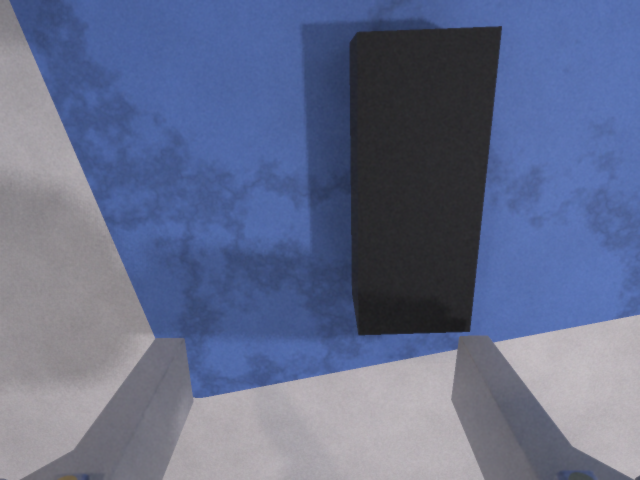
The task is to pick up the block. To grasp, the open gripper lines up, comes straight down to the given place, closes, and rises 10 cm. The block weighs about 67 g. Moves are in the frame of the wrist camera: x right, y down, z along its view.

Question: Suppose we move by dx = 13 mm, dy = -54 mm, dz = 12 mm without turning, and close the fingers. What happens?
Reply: It's held firmly, and lifts cleanly.
